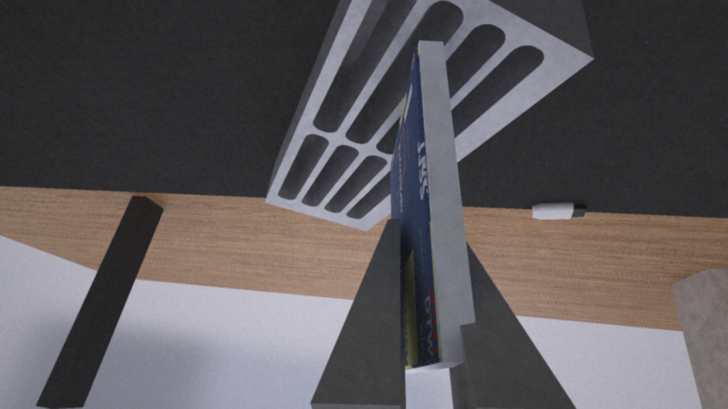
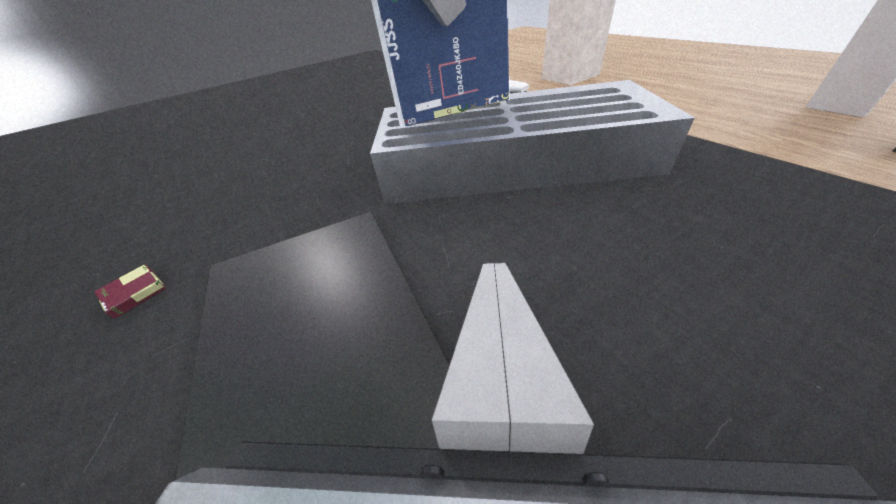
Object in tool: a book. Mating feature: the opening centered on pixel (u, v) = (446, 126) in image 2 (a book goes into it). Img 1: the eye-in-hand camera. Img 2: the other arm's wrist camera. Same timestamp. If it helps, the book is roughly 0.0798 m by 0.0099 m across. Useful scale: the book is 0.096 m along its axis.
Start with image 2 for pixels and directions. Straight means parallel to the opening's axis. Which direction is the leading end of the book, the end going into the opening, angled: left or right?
right
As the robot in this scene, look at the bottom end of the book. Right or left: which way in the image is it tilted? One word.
right
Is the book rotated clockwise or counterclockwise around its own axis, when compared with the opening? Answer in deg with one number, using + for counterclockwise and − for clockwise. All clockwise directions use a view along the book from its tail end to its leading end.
21
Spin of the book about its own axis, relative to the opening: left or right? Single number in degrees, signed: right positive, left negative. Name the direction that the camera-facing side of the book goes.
21
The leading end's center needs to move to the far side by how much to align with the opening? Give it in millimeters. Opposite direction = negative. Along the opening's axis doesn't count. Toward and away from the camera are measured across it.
-13.9
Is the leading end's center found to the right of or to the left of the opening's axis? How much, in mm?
7.9 mm right
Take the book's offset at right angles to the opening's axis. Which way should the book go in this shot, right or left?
It should go left.
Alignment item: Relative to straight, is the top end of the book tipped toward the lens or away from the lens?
The top end is tipped 6° away from the lens.
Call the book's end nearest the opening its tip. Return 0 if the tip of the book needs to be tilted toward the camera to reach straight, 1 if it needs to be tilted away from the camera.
1
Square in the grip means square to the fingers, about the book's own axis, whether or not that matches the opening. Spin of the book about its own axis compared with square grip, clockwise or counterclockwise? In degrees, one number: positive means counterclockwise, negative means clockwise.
-10
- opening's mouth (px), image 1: [391, 89]
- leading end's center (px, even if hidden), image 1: [411, 120]
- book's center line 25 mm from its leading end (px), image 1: [413, 171]
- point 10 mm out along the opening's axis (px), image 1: [389, 109]
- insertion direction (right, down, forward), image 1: [0.12, -0.89, 0.44]
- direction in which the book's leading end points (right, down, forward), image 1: [0.02, -0.90, 0.44]
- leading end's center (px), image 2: [456, 111]
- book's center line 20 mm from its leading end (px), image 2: [453, 78]
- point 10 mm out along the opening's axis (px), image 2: [444, 110]
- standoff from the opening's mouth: 3.8 mm
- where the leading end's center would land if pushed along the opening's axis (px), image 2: [457, 117]
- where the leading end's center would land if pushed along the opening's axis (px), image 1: [411, 113]
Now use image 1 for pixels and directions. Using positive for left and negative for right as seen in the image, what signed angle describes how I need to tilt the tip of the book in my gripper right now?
-6°
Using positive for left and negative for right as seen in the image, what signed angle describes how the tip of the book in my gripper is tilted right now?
6°
